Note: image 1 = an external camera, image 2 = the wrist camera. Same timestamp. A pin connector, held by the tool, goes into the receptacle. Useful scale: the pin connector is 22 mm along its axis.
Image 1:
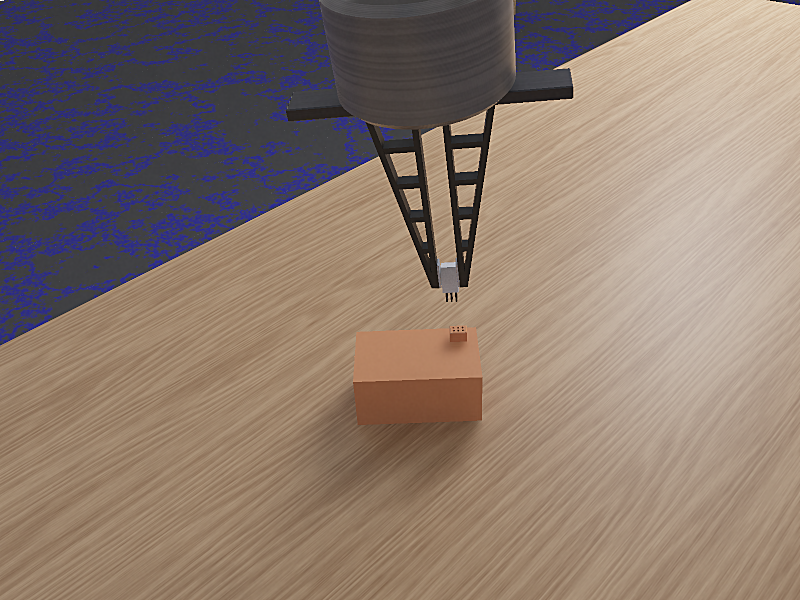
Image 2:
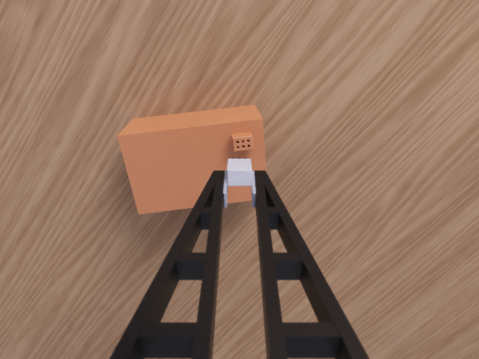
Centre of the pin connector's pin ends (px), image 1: (451, 300)
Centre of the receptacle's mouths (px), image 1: (458, 329)
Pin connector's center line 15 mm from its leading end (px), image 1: (449, 275)
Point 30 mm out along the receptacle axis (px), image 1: (457, 284)
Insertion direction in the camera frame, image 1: [0.05, 0.81, 0.59]
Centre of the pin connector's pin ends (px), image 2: (239, 161)
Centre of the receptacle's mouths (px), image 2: (243, 144)
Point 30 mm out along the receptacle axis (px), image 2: (250, 169)
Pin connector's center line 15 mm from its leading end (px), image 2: (239, 172)
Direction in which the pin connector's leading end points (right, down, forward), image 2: [0.00, -0.32, 0.95]
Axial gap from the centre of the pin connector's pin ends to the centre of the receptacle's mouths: 20.1 mm
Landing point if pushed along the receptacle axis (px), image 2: (236, 145)
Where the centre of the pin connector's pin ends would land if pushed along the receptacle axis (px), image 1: (452, 329)
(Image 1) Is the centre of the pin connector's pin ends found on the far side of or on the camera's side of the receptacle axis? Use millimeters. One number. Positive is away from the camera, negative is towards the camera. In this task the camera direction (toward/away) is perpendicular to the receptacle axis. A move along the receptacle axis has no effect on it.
-0.4
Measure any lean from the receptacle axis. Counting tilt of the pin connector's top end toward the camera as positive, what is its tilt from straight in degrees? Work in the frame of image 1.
-7°
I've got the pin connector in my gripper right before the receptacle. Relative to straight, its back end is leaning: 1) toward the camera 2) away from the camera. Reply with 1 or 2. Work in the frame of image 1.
2
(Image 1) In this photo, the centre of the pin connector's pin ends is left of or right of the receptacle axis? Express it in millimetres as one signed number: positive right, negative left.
-3.3
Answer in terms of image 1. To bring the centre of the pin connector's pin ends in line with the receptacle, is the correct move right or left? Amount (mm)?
3.3 mm right
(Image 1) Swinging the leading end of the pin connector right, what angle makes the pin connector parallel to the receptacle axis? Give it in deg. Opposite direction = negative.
-4
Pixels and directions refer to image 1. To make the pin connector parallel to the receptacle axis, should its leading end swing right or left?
Left
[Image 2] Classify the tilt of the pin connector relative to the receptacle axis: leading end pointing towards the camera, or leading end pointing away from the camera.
Away
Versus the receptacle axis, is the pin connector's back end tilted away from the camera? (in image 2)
No
